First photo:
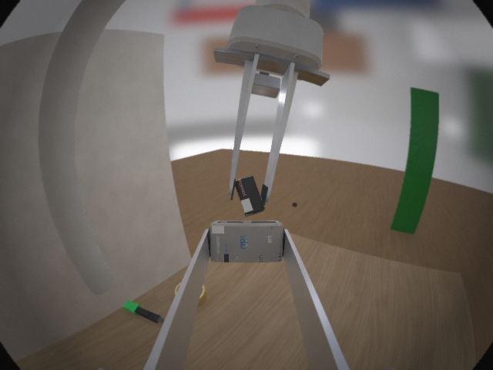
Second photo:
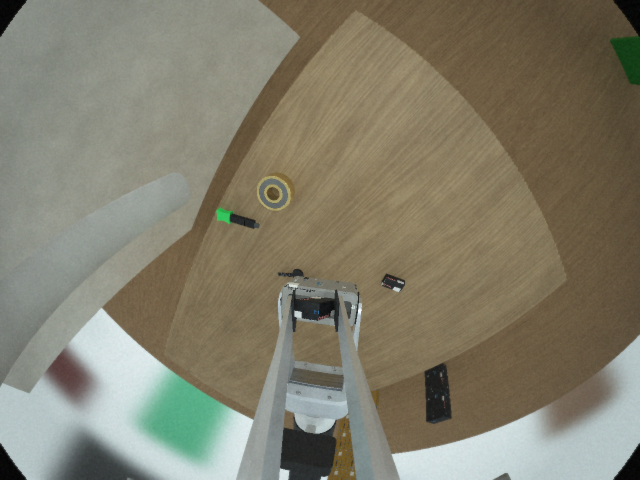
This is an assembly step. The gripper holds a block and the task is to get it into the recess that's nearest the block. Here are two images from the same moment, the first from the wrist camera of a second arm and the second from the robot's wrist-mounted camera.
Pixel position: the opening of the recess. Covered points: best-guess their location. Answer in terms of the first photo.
(263, 222)
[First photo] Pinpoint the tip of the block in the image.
(255, 213)
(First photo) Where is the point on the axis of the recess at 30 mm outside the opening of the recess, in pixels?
(263, 184)
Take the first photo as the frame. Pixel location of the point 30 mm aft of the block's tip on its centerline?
(243, 180)
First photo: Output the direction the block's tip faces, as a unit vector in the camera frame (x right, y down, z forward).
[0.32, 0.91, -0.28]
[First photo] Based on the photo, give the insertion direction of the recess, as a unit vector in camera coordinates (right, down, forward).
[0.00, 0.99, -0.10]
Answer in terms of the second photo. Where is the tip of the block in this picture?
(327, 305)
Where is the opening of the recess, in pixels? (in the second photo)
(336, 309)
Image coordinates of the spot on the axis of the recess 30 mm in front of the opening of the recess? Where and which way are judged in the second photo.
(332, 327)
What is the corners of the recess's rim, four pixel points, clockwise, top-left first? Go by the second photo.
(323, 298), (352, 301), (349, 320), (321, 317)
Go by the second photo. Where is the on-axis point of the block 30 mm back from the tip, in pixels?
(305, 310)
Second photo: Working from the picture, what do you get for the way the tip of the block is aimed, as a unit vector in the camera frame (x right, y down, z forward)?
[0.43, 0.16, 0.89]
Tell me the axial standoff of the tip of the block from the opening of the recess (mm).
6.9 mm
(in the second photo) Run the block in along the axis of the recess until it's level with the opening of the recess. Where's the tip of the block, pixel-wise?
(328, 302)
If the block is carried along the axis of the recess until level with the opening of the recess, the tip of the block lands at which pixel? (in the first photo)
(255, 221)
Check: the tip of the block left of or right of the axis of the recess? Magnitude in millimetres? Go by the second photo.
Left, 7.2 mm
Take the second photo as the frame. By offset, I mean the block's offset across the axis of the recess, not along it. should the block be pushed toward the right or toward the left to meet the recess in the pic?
toward the right
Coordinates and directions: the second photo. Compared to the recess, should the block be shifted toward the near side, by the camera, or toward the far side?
Toward the far side, 4.0 mm.
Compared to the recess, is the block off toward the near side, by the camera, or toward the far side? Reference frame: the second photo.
Toward the near side, 4.0 mm.
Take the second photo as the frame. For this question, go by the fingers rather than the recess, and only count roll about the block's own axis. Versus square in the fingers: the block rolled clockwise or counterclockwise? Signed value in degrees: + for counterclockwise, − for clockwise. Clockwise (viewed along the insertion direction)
-5.5
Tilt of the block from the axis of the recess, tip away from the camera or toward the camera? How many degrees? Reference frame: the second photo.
Away, 8.3°
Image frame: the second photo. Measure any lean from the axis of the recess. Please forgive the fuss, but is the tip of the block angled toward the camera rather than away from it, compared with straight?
No
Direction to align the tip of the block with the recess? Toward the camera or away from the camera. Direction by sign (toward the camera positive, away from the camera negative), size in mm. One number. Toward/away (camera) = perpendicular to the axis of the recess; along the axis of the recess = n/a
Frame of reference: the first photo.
+4.6
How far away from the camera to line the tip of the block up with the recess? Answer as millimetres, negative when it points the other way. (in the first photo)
-4.6
